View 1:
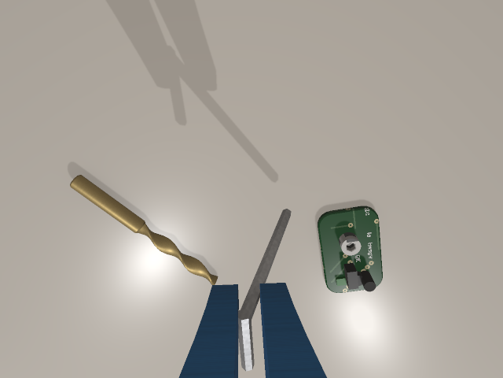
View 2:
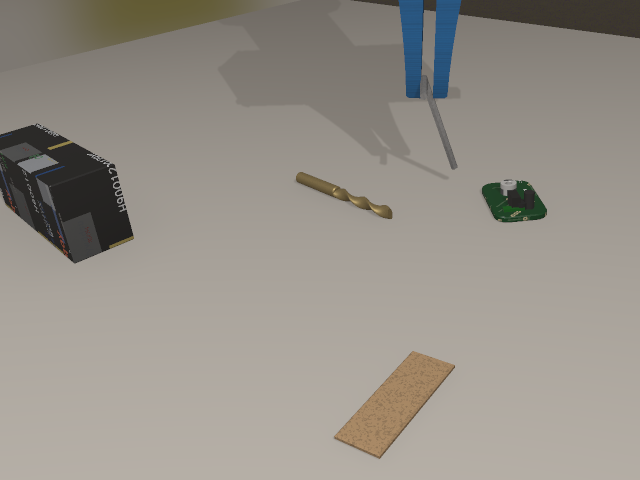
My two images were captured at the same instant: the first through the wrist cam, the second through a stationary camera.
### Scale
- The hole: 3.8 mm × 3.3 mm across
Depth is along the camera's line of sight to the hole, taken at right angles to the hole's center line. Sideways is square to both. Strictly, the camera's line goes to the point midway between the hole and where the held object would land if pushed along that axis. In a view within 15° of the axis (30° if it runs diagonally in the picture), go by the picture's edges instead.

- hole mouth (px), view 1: (351, 247)
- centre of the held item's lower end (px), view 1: (287, 212)
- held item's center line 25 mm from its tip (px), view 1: (270, 254)
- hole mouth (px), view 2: (508, 182)
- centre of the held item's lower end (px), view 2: (454, 167)
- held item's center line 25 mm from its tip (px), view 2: (440, 125)
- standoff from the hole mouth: 2 mm
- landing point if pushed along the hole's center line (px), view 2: (454, 171)
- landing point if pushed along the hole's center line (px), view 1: (286, 210)
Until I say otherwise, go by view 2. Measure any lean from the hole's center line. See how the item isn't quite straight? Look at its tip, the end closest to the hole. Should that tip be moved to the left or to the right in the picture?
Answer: Left
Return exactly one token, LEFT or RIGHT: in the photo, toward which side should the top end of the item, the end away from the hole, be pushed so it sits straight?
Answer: RIGHT
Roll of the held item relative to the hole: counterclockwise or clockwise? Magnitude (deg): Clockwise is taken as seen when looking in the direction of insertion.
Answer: Hard to tell from this view: probably between 34° clockwise and 4° clockwise. A closer look or another angle would help.
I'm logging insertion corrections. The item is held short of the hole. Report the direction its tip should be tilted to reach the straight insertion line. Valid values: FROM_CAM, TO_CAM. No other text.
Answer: TO_CAM
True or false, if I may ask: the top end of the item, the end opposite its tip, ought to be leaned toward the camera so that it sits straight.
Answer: False
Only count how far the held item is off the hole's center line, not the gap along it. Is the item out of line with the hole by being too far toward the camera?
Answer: No
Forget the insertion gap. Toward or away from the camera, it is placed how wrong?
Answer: Too far away from the camera
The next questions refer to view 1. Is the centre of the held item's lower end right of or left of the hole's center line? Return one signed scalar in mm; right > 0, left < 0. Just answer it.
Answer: -19
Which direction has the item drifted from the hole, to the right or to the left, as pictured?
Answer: It has drifted to the left.
